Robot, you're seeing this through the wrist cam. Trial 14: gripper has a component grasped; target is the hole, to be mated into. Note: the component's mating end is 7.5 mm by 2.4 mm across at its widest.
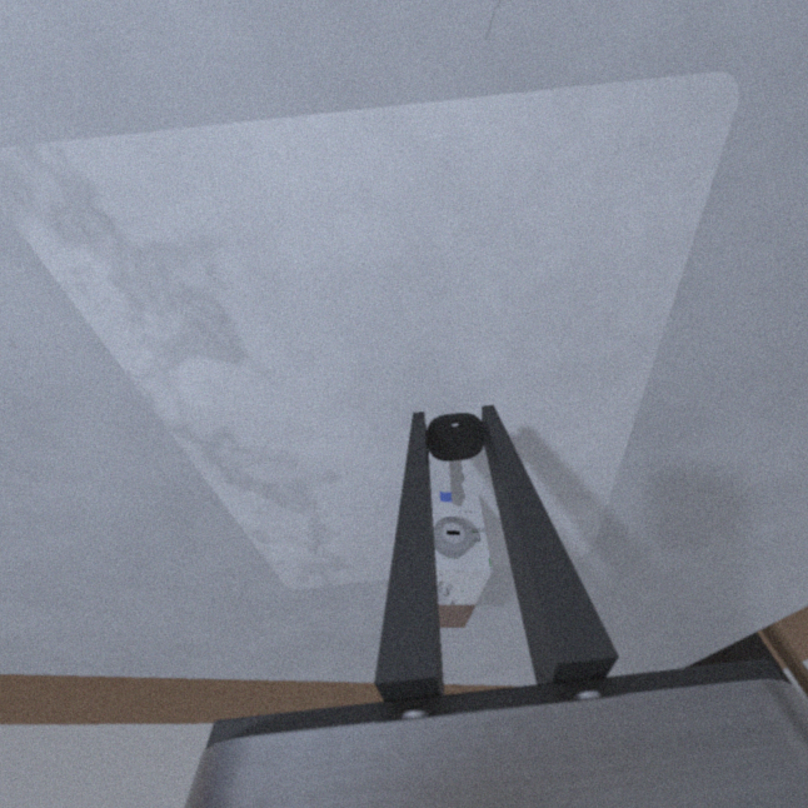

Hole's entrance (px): (453, 532)
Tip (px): (459, 504)
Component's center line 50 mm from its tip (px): (455, 429)
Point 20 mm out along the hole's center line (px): (460, 511)
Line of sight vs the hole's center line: 36 deg
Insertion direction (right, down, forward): [-0.18, 0.77, 0.61]
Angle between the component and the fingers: 90 deg
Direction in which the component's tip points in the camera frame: [0.06, 0.78, 0.63]
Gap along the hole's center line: 32.6 mm
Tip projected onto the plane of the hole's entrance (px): (447, 540)
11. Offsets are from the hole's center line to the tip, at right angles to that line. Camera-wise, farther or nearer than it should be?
Nearer
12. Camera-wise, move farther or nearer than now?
Farther
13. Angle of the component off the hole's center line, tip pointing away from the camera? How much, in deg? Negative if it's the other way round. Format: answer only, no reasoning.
4
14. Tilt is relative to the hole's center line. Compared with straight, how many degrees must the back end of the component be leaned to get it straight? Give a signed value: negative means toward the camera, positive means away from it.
+4°
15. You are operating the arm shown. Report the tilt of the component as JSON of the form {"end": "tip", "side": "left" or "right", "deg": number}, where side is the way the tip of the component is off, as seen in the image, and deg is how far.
{"end": "tip", "side": "right", "deg": 14}
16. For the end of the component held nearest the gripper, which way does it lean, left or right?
left
